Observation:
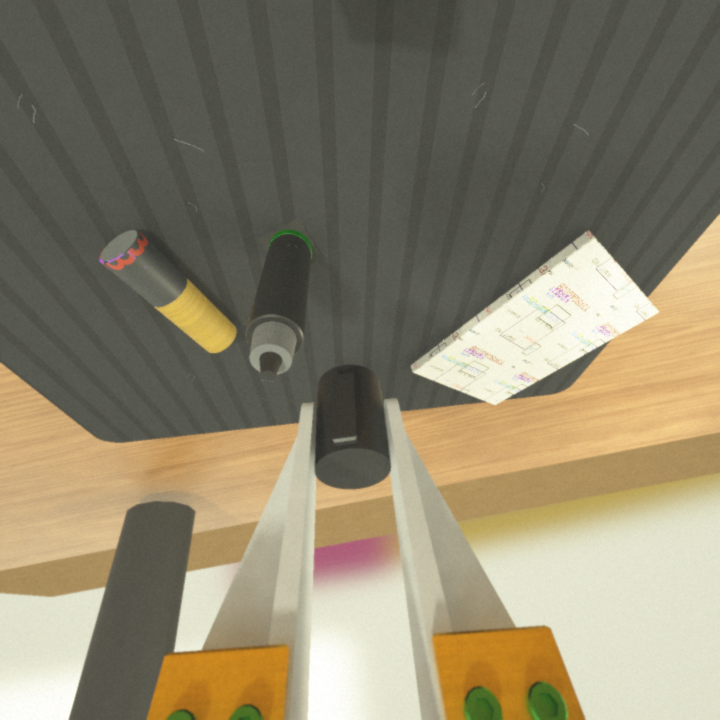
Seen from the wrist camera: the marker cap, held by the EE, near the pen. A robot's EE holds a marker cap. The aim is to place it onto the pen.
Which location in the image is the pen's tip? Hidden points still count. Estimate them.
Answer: (268, 375)

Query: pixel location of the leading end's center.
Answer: (349, 386)

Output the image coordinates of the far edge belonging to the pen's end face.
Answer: (268, 380)

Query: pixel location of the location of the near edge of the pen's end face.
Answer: (267, 370)

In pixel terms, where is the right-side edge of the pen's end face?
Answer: (275, 376)

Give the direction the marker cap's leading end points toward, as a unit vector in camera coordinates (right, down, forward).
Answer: [-0.06, -0.68, 0.73]

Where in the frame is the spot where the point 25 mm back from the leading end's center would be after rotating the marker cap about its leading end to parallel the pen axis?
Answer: (352, 457)

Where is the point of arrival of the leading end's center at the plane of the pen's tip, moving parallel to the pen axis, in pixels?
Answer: (348, 370)

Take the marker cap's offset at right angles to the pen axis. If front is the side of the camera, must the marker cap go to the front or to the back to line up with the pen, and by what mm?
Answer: To the back, 4 mm.

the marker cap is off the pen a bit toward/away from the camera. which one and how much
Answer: toward, 4 mm

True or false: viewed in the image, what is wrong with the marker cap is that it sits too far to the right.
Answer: True
